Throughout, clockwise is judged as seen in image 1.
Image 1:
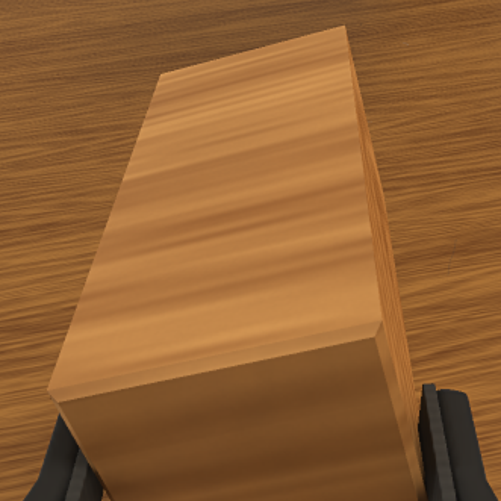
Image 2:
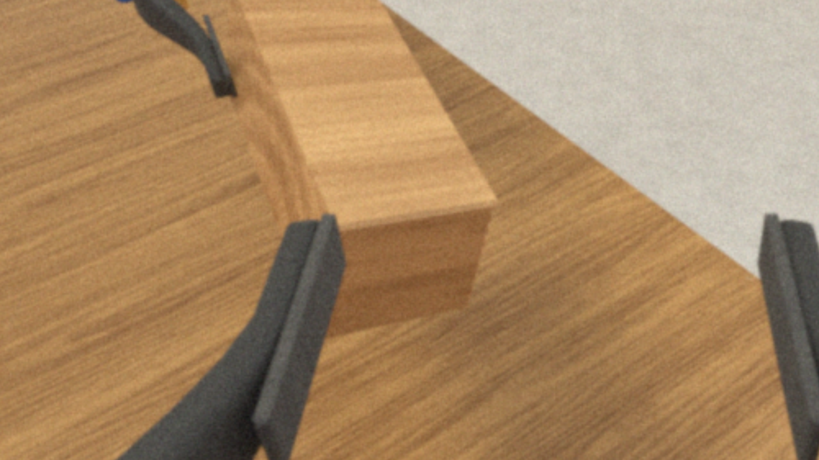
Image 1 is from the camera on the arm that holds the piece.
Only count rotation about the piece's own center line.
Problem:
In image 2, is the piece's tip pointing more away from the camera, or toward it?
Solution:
Toward
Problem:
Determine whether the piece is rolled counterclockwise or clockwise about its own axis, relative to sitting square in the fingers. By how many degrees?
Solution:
15° counterclockwise
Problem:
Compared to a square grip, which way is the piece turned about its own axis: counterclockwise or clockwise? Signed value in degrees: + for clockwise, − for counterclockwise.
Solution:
-15
